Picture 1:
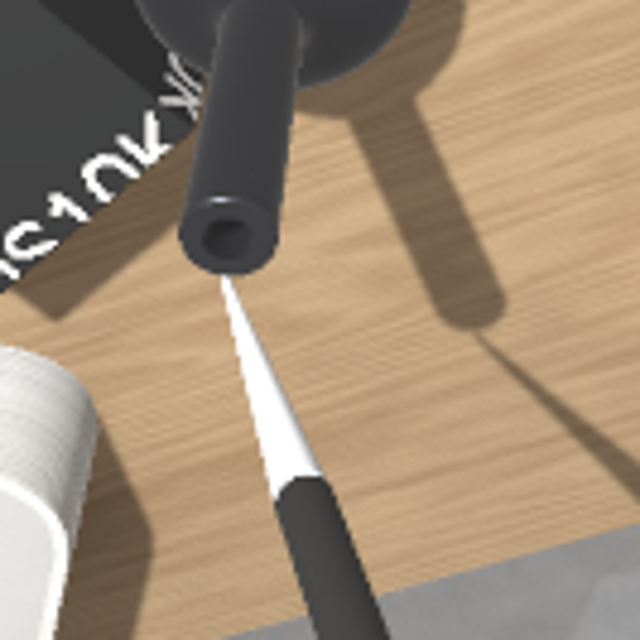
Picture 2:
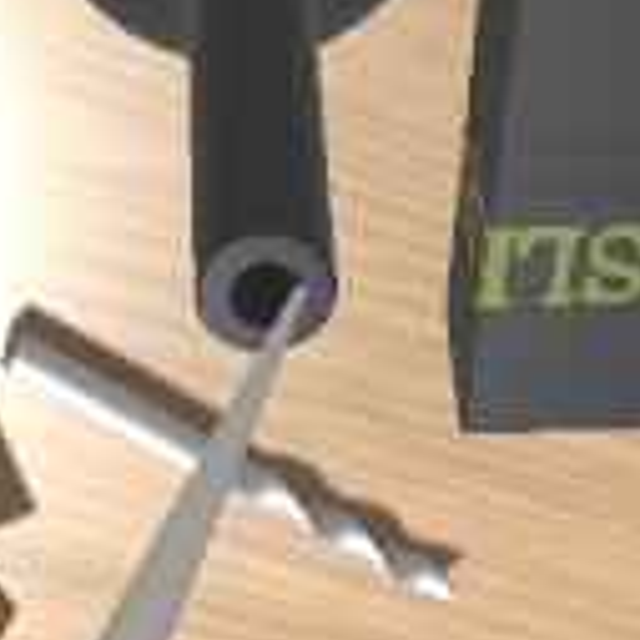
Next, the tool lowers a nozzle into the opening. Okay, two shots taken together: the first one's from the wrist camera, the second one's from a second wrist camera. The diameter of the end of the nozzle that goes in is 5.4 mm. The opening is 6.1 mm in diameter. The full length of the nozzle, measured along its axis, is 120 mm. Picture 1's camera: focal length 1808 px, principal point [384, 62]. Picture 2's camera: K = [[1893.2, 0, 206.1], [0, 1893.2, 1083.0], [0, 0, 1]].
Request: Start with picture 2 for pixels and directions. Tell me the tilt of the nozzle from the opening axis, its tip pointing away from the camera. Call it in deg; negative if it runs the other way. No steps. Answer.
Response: 2
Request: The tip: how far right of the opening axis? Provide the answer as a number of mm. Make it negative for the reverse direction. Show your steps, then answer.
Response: Tip at [300, 292], opening at [265, 295]
Gap along the axis ≈ 3.0 mm
Pushed straight in, it lands at [298, 267]
Its miss has a component of 34.7 px right
Scale that way ≈ 12.4 px/mm
Offset = 34.7 / 12.4 = 2.8 mm
Final answer: 2.8
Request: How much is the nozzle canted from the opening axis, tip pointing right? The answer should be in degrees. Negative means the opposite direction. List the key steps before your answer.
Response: Tip at [300, 292]
30 mm back along its center line: [178, 548]
If it were straight, that would be at [319, 567]
The difference has a component of 139.3 px left
At about 13.96 px/mm, that's 139.3 / 13.96 = 10.0 mm
Its rear end leans asin(10.0 / 30) = 19° that way, so its tip points right
Final answer: 19
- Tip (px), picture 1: [225, 279]
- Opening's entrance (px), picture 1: [228, 239]
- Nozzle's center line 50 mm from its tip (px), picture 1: [306, 506]
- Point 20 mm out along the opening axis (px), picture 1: [209, 351]
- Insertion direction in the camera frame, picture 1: [0.02, -0.52, 0.85]
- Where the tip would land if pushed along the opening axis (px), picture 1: [228, 264]
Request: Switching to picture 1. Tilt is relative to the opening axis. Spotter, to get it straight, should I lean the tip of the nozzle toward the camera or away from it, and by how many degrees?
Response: Toward the camera, 16°
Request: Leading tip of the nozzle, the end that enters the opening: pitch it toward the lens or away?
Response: Toward the lens
